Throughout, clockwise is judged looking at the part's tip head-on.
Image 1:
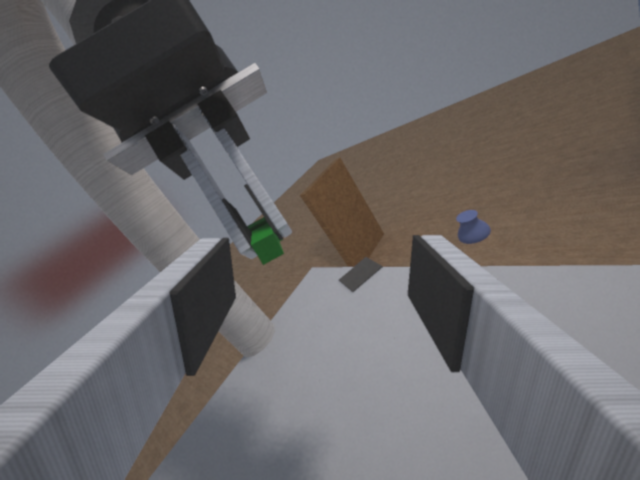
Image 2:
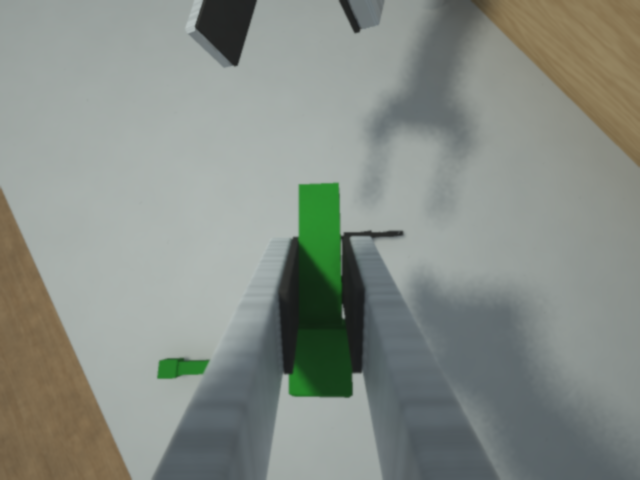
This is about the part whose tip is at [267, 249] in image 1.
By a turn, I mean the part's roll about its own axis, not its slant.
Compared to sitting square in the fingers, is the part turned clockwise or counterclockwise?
Clockwise
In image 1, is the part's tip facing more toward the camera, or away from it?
Toward
